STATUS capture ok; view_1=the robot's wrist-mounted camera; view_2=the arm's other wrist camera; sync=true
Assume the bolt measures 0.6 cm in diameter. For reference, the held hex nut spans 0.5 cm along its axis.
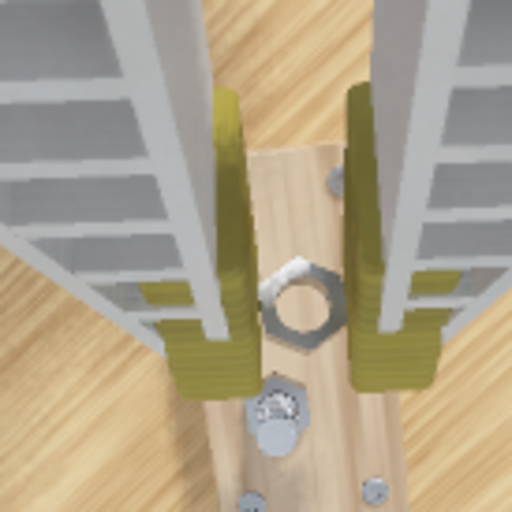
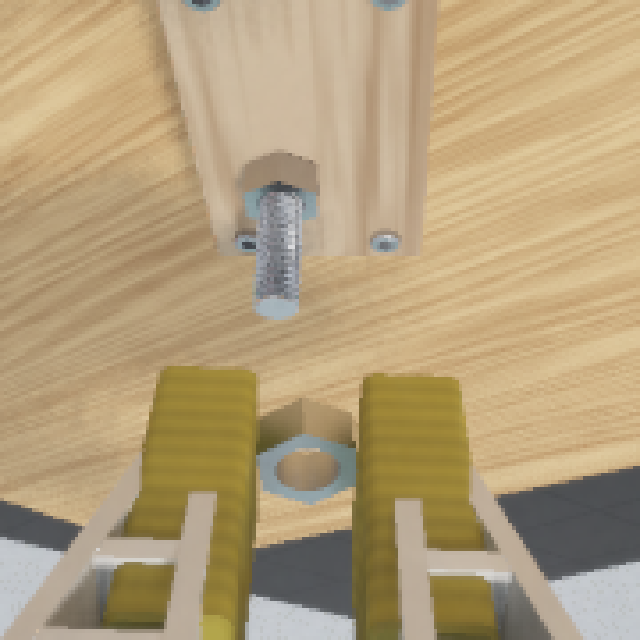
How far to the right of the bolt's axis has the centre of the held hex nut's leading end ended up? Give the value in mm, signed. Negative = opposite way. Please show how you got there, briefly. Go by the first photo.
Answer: Leading end at x=301, y=311, bolt at x=276, y=438
Gap along the axis ≈ 26.0 mm
Pushed straight on, it lands at x=300, y=280
Its miss has a component of 27.3 px right
Scale that way ≈ 7.1 px/mm
Offset = 27.3 / 7.1 = 3.8 mm
Answer: 3.8
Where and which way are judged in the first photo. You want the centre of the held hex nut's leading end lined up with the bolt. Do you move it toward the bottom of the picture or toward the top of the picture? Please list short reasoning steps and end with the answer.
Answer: Leading end at x=301, y=311, bolt at x=276, y=438
Gap along the axis ≈ 26.0 mm
Pushed straight on, it lands at x=300, y=280
Its miss has a component of 157.3 px toward the top of the picture
Scale that way ≈ 6.89 px/mm
Offset = 157.3 / 6.89 = 22.8 mm
Answer: Down
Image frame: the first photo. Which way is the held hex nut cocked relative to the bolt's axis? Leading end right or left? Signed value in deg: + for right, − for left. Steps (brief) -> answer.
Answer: Leading end at x=301, y=311
10 mm back along its center line: x=306, y=295
If it were straight, that would be at x=302, y=326
The difference has a component of 4.6 px right
At about 9.08 px/mm, that's 4.6 / 9.08 = 0.5 mm
Its tail end leans asin(0.5 / 10) = 3° that way, so its leading end points left
Answer: -3
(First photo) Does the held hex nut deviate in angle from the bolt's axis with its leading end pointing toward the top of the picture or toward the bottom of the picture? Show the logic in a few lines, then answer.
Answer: Leading end at x=301, y=311
10 mm back along its center line: x=306, y=295
If it were straight, that would be at x=302, y=326
The difference has a component of 30.1 px toward the top of the picture
At about 8.91 px/mm, that's 30.1 / 8.91 = 3.4 mm
Its tail end leans asin(3.4 / 10) = 20° that way, so its leading end points toward the bottom of the picture
Answer: Down
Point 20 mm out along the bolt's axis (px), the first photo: x=273, y=480
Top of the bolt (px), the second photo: x=275, y=309
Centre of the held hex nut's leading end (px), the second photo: x=306, y=432
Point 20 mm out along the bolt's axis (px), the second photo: x=267, y=454
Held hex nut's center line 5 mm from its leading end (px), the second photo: x=307, y=469
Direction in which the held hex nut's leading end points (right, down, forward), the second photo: [-0.03, -0.75, 0.67]
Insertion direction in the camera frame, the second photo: [0.04, -0.93, 0.38]
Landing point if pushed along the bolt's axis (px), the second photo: x=315, y=213
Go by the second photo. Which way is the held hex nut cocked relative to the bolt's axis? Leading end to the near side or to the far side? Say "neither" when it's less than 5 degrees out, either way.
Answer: Far side
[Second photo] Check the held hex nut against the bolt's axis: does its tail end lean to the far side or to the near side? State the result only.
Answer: Near side
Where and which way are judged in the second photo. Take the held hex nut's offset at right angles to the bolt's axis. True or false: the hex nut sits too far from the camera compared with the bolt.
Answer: False
